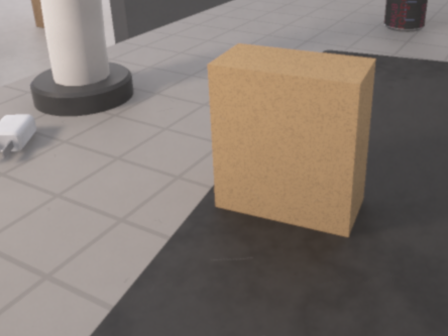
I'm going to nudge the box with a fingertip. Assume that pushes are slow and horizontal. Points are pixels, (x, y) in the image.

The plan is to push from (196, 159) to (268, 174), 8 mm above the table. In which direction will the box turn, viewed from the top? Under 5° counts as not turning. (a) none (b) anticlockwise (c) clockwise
c
